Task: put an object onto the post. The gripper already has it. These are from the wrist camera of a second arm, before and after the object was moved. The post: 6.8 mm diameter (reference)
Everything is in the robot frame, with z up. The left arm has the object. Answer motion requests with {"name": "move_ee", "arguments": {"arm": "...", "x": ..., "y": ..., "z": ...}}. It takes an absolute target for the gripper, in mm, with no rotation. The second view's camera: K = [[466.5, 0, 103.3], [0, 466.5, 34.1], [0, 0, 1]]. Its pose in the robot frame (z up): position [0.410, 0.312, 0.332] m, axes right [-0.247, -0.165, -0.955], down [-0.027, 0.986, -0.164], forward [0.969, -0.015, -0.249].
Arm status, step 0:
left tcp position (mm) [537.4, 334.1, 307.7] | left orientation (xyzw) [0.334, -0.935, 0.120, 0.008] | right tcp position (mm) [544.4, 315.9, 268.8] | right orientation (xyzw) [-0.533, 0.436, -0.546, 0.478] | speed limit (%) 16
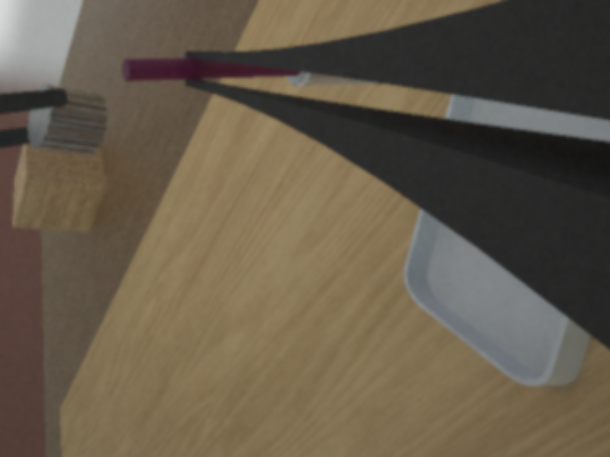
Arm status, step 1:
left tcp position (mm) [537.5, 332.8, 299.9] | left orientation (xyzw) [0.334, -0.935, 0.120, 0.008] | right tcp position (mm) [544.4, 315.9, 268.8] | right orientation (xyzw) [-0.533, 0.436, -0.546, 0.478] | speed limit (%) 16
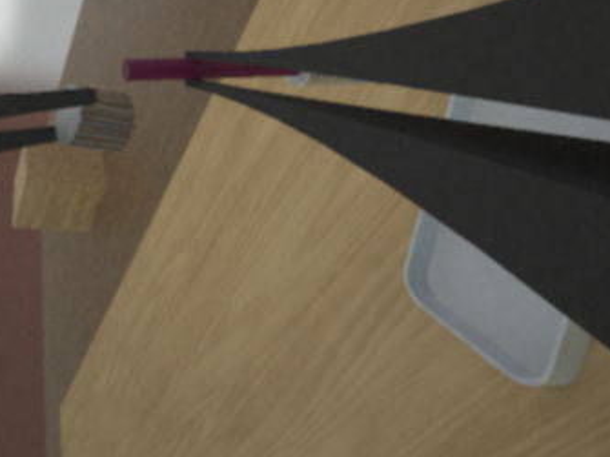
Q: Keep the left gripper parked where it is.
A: {"name": "move_ee", "arguments": {"arm": "left", "x": 537.5, "y": 332.8, "z": 299.9}}
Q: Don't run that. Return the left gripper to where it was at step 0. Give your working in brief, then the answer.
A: Now at [537.5, 332.8, 299.9]
Move by [-0.1, 1.3, 7.8]
x: 537.5 - 0.1 = 537.4
y: 332.8 + 1.3 = 334.1
z: 299.9 + 7.8 = 307.7
=> {"name": "move_ee", "arguments": {"arm": "left", "x": 537.4, "y": 334.1, "z": 307.7}}
